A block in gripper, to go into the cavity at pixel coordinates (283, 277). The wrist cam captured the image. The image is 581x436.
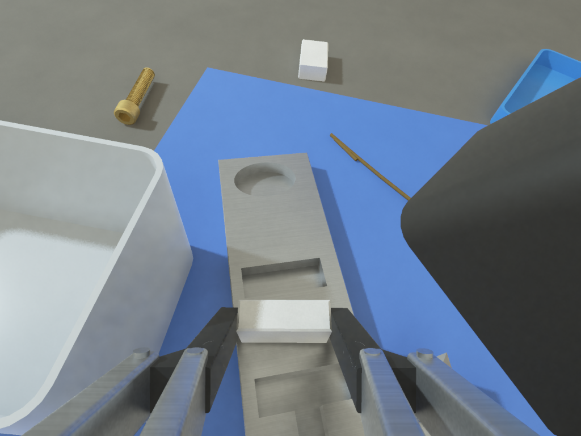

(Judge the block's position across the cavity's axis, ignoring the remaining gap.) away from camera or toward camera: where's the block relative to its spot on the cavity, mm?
toward camera, 28 mm
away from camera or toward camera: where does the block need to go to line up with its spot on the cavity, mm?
away from camera, 28 mm
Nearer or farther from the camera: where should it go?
farther
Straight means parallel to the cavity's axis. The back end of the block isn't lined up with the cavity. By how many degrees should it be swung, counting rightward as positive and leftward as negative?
+3°
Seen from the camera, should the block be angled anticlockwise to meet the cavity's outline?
Yes
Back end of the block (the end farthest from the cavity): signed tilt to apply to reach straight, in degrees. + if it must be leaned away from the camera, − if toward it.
4°
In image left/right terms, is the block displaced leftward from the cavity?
No
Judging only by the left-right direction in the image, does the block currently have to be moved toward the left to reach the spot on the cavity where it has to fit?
Yes
